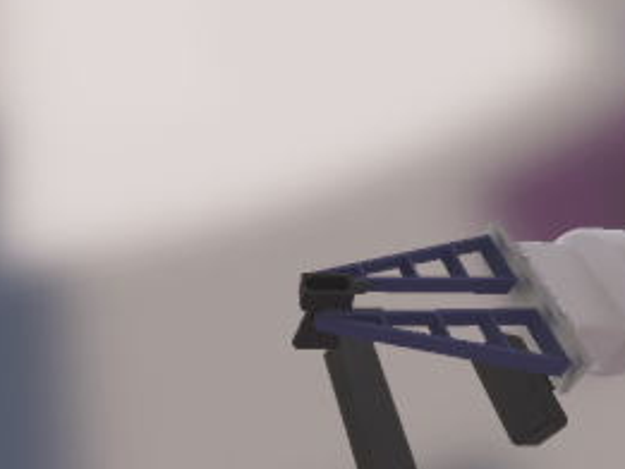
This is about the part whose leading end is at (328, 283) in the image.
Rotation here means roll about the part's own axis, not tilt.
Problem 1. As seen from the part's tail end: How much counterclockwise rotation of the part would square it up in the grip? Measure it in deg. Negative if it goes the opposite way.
-13
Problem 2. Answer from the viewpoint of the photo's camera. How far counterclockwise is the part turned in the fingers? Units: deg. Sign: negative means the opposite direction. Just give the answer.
-13
